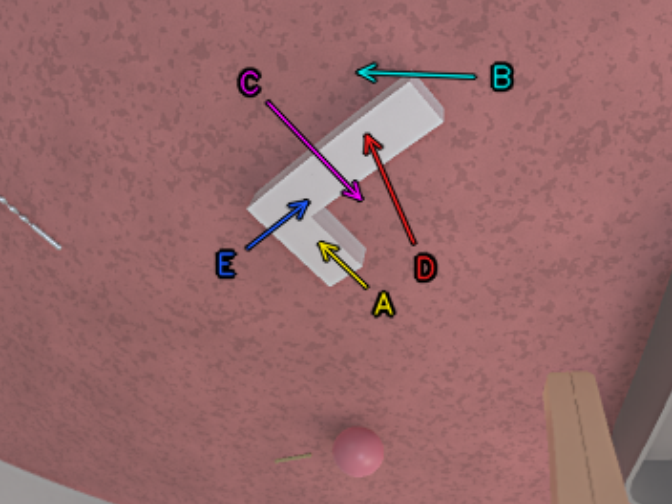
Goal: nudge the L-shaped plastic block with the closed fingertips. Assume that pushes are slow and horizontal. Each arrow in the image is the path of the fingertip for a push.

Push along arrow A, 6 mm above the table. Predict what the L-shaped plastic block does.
It slides, and turns clockwise by about 15° (seen from above).
